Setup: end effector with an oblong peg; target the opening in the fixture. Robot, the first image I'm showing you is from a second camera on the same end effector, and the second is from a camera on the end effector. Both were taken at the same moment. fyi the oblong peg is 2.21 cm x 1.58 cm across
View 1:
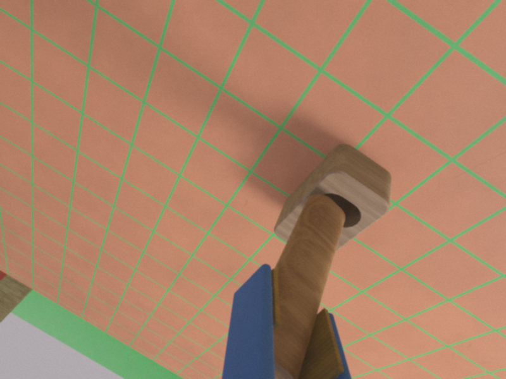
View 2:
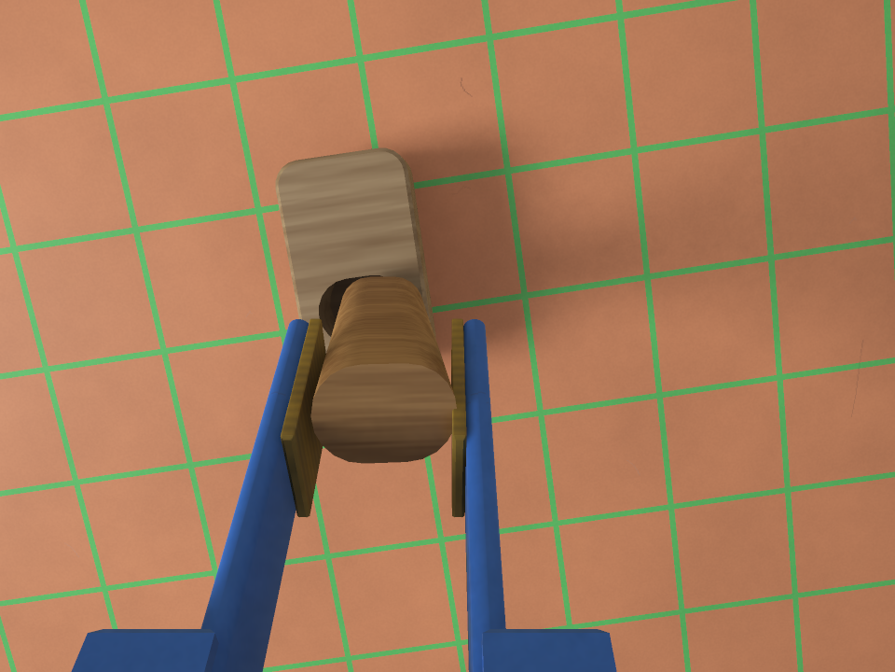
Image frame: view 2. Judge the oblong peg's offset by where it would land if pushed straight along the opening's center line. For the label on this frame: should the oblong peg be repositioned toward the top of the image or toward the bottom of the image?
Bottom
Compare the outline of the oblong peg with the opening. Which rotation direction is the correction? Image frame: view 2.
Counterclockwise
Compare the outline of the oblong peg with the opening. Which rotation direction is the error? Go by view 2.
Clockwise
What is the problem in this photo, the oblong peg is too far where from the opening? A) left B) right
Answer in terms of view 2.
B
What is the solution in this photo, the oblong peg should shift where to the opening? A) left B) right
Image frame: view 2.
A
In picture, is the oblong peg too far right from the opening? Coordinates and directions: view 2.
Yes
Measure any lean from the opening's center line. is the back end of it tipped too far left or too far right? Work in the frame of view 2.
right
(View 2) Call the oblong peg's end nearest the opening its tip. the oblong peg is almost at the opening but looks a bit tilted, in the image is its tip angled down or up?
its tip is angled up.
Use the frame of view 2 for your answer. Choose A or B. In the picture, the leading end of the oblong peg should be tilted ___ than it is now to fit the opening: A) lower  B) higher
A
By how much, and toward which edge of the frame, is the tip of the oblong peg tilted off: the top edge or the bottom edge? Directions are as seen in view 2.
3° toward the top edge
